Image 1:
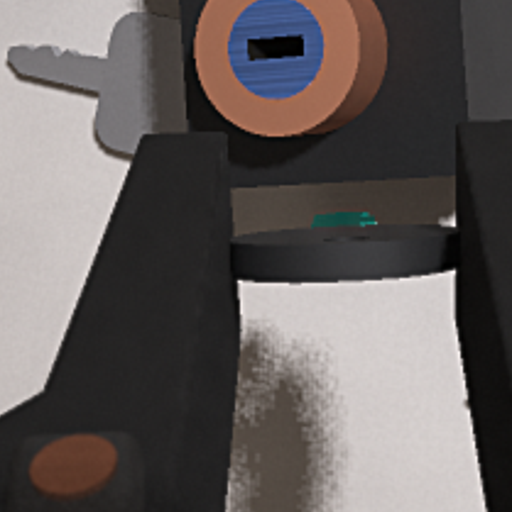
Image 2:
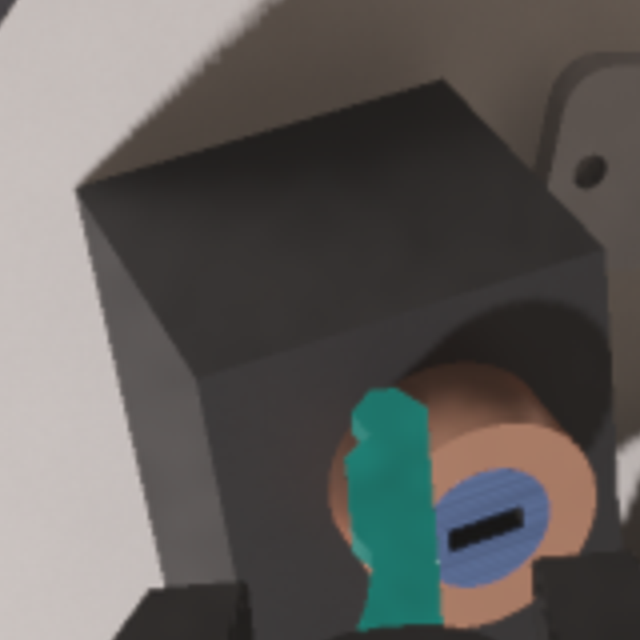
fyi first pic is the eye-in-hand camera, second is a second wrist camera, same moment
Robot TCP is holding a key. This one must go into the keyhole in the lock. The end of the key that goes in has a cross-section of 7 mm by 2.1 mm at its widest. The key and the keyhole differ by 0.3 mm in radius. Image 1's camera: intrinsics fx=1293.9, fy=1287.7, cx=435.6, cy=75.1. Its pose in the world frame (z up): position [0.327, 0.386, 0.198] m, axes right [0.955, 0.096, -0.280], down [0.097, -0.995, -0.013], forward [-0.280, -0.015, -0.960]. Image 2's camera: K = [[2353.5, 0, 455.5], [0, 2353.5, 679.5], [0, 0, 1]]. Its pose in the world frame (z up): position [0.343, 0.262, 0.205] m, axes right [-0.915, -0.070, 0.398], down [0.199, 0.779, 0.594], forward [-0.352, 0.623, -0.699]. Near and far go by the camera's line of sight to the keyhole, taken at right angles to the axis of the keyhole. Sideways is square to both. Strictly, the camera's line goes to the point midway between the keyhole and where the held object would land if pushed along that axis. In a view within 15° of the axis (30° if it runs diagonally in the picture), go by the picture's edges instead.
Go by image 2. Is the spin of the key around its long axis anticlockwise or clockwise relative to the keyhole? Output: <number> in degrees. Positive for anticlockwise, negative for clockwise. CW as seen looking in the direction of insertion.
-1.7
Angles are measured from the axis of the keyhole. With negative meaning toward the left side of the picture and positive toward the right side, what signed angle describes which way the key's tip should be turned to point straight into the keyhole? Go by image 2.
-18.9°
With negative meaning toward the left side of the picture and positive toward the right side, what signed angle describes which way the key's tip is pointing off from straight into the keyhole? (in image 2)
+18.9°
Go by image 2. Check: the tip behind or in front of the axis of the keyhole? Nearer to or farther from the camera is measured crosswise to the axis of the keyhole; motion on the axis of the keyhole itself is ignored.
in front
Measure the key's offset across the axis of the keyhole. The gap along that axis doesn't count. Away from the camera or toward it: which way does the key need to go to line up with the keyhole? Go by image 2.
away
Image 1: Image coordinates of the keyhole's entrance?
(275, 47)
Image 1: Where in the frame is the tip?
(345, 221)
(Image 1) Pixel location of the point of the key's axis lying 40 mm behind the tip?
(346, 251)
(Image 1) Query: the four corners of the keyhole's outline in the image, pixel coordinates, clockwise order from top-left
(247, 39), (303, 34), (304, 56), (248, 60)
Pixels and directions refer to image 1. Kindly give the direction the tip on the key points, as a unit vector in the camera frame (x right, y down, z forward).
[-0.07, 0.05, 1.00]
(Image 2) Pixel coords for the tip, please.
(384, 399)
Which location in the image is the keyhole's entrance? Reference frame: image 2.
(485, 528)
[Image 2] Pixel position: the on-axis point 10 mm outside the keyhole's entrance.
(532, 591)
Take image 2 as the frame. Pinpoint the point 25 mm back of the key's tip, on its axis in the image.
(394, 597)
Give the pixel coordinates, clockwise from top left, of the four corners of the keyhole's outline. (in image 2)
(446, 530), (522, 504), (524, 527), (449, 553)
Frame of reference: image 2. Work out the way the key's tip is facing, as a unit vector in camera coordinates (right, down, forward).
[-0.05, -0.68, 0.73]
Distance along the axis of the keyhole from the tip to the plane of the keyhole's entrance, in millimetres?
5.6 mm
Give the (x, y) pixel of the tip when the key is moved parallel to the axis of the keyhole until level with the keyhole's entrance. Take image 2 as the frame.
(358, 365)
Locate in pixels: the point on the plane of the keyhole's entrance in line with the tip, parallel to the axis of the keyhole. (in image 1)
(361, 216)
